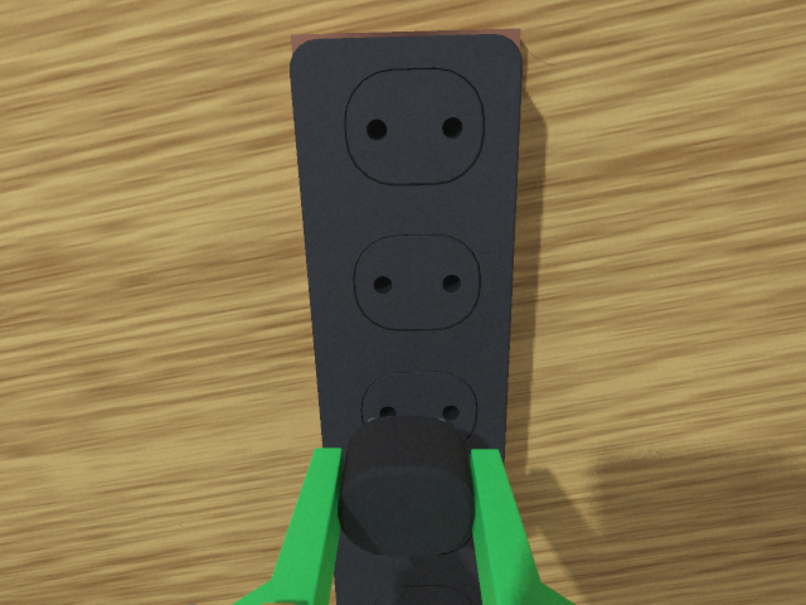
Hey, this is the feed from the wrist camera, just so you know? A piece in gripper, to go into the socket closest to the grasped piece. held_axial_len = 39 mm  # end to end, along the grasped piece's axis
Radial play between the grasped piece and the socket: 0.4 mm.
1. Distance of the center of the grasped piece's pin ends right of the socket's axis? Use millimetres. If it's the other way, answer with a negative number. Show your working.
Leading end at (406, 423), socket at (419, 413)
Gap along the axis ≈ 5.0 mm
Pushed straight in, it lands at (406, 414)
Its miss has a component of 12.6 px left
Scale that way ≈ 3.31 px/mm
Offset = 12.6 / 3.31 = 3.8 mm
Answer: -3.8
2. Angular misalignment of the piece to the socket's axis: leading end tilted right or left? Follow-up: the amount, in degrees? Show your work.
Leading end at (406, 423)
30 mm back along its center line: (406, 491)
If it were straight, that would be at (406, 491)
The difference has a component of 0.0 px left
At about 4.08 px/mm, that's 0.0 / 4.08 = 0.0 mm
Its tail end leans asin(0.0 / 30) = 0° that way
Answer: 0°
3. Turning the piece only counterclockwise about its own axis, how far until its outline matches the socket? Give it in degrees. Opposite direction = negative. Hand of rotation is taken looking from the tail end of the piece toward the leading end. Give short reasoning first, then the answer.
Across its leading end, its midline runs from (367, 423) to (446, 423)
Matched to the socket, that would run from (367, 424) to (446, 422)
So it's rolled about 2° clockwise
Answer: 2
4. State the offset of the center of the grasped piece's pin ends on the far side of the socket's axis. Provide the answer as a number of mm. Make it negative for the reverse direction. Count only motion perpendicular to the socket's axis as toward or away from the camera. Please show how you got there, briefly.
Leading end at (406, 423), socket at (419, 413)
Gap along the axis ≈ 5.0 mm
Pushed straight in, it lands at (406, 414)
Its miss has a component of 0.6 px farther from the camera
Scale that way ≈ 2.87 px/mm
Offset = 0.6 / 2.87 = 0.2 mm
Answer: 0.2
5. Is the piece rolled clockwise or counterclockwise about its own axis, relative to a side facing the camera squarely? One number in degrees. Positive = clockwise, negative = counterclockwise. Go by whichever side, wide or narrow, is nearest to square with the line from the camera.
0
